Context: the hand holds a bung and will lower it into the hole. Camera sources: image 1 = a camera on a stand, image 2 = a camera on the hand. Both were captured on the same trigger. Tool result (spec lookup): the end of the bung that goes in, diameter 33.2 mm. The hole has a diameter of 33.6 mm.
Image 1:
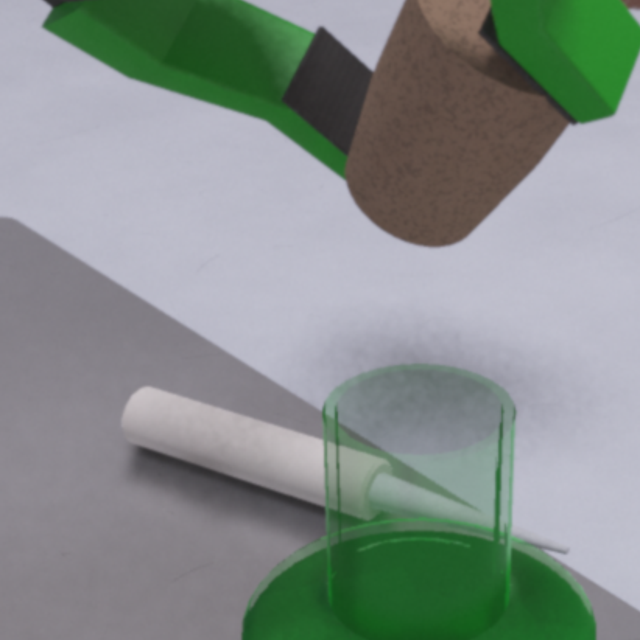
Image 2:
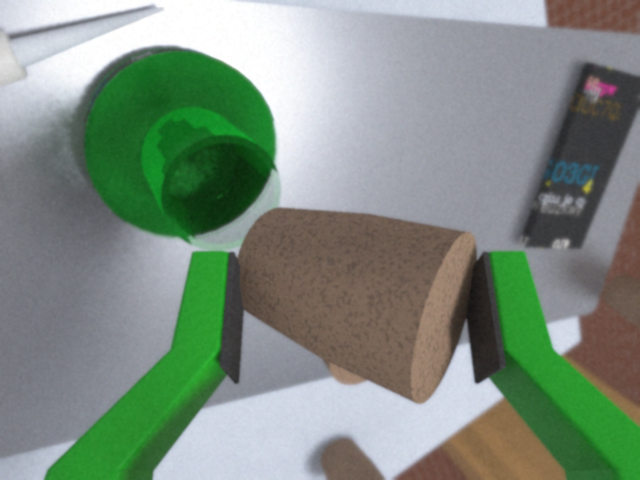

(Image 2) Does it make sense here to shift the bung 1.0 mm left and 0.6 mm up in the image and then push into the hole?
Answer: Not yet. That move goes the wrong way. Swing the bung's back end 33° left, pivoting on its leading end. Move the bung 1.0 mm right and 0.6 mm up in the image. Then slide it straight in.
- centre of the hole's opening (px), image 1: x=419, y=409
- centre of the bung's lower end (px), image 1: x=412, y=190
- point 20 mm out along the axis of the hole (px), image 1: x=419, y=320
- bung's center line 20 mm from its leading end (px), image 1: x=456, y=117
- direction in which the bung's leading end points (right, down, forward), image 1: [-0.39, 0.57, 0.72]
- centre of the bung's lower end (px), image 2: x=271, y=261
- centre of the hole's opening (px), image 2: x=223, y=195
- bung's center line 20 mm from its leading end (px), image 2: x=343, y=284
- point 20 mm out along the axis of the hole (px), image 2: x=242, y=218
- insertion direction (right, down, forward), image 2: [-0.42, -0.40, 0.82]
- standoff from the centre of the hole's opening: 47.0 mm
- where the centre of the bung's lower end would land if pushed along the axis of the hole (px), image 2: x=221, y=197
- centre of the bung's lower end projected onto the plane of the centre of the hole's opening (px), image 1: x=413, y=409
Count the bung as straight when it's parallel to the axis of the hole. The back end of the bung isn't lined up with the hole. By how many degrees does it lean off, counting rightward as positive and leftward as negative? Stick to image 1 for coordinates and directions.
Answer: +23°
